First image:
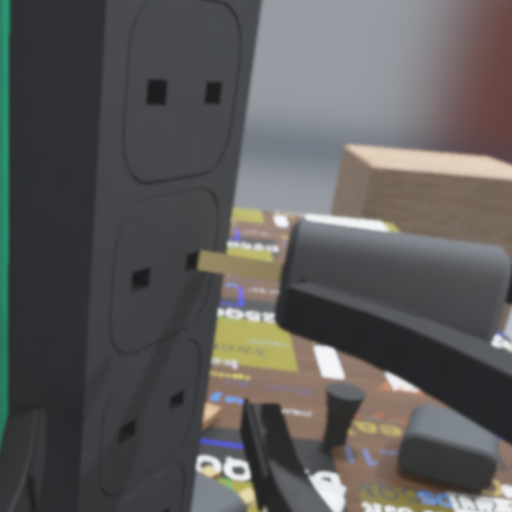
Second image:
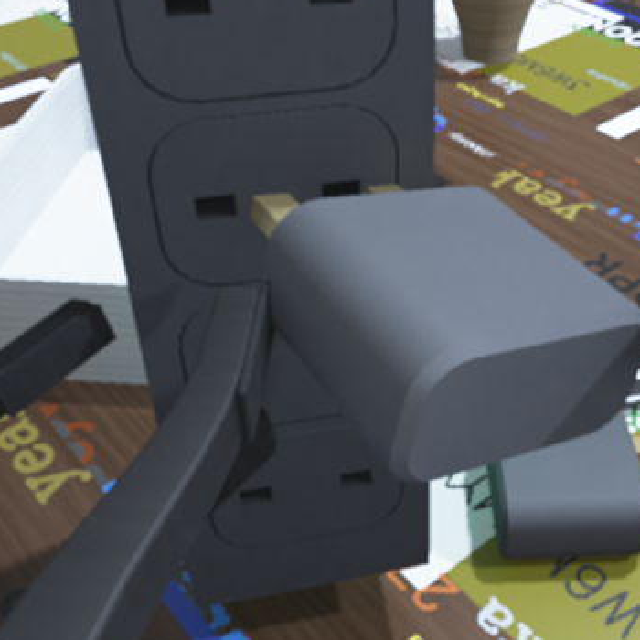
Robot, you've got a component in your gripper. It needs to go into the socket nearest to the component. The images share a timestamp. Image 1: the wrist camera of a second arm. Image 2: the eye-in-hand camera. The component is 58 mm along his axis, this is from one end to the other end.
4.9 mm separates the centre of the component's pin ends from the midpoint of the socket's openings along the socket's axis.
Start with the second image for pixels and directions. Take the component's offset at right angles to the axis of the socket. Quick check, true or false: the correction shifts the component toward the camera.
False
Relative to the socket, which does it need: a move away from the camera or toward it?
away
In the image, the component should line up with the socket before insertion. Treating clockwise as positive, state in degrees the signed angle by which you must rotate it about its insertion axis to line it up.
-14°
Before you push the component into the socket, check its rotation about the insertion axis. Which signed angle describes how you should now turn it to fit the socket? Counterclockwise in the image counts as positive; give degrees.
+14°
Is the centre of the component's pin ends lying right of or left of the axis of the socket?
Right
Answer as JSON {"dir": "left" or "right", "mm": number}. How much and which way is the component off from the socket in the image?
{"dir": "right", "mm": 7.8}
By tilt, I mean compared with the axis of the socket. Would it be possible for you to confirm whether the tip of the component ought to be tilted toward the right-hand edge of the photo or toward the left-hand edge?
It ought to be tilted toward the right-hand edge.
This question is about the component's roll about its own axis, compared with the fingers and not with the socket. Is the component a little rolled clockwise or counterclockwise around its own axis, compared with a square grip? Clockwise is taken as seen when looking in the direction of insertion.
Clockwise
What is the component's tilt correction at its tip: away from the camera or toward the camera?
The tip needs 4° away from the camera.
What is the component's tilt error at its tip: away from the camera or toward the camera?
The tip is off by 4° toward the camera.
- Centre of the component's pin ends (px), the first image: (205, 260)
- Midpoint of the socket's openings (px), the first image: (168, 270)
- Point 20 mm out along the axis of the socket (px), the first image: (248, 291)
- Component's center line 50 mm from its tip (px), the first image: (436, 296)
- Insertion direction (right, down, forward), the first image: [-0.80, -0.30, 0.51]
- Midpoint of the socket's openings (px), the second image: (279, 199)
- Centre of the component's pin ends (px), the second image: (325, 199)
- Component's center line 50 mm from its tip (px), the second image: (500, 365)
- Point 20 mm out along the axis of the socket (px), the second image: (292, 264)
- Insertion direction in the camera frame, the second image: [-0.22, -0.56, 0.80]
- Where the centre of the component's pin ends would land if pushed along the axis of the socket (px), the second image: (321, 184)
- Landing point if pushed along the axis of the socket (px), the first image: (186, 255)
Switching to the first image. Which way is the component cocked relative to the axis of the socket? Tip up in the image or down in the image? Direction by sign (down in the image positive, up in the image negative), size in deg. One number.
5
